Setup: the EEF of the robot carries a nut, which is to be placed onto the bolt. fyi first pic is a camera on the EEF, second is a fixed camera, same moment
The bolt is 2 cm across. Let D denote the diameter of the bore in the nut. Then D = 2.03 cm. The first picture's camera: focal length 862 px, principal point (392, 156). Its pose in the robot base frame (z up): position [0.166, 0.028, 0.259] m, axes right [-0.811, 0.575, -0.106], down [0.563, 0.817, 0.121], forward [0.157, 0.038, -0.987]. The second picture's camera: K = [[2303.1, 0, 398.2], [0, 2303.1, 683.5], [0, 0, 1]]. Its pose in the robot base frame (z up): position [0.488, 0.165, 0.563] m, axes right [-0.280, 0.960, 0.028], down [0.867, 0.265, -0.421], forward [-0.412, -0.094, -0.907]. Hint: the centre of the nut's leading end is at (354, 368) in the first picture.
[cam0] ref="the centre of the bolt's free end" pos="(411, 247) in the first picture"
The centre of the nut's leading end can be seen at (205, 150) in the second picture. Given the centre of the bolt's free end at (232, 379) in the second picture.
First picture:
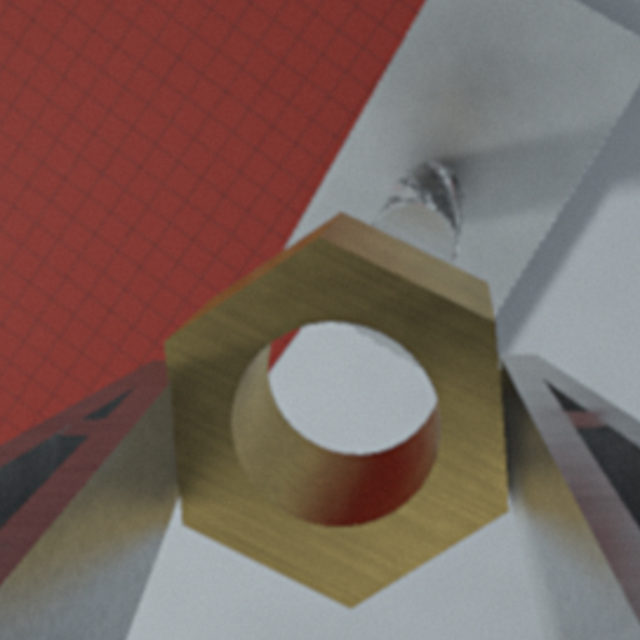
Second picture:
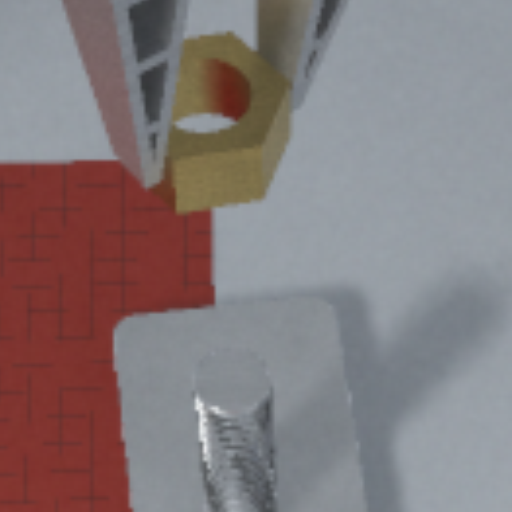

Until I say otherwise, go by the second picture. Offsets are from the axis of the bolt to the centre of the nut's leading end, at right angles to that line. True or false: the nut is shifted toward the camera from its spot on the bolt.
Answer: False

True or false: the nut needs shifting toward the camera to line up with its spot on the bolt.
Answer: True

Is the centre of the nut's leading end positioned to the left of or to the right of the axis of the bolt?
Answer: Left

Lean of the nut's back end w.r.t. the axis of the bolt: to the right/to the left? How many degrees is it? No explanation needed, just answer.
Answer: Right, 1°

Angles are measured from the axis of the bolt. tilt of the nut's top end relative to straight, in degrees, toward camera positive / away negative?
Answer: -3°

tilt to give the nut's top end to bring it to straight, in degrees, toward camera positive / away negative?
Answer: +3°
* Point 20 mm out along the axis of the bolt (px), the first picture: (402, 270)
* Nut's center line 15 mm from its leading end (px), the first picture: (338, 418)
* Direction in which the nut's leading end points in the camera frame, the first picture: [0.06, -0.08, 0.99]
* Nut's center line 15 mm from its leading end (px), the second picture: (203, 101)
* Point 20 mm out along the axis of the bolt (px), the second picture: (228, 334)
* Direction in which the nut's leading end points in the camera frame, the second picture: [-0.03, 0.47, 0.88]
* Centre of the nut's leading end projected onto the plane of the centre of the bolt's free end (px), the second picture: (222, 365)
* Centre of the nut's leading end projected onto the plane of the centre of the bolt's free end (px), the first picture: (414, 224)

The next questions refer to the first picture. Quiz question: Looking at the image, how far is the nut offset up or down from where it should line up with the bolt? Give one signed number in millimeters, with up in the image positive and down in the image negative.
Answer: +4.8 mm
